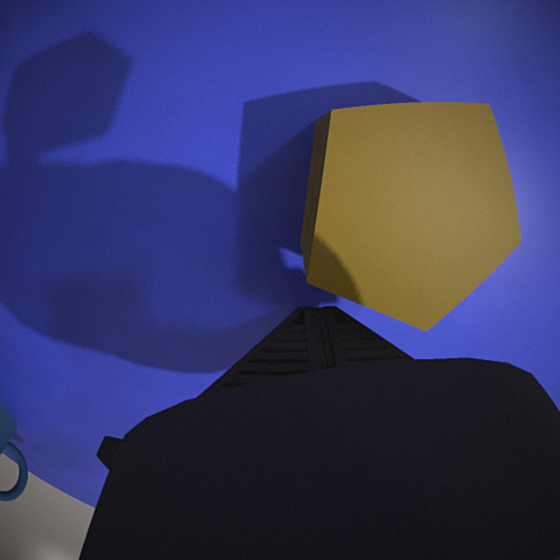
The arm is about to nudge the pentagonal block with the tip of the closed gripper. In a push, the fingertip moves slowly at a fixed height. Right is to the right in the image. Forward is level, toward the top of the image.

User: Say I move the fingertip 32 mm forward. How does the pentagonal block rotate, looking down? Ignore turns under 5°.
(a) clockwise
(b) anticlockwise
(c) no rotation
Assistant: a

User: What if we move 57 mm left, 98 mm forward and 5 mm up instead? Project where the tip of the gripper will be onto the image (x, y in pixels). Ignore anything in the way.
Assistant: (110, 11)

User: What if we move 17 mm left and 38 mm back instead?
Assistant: (268, 397)
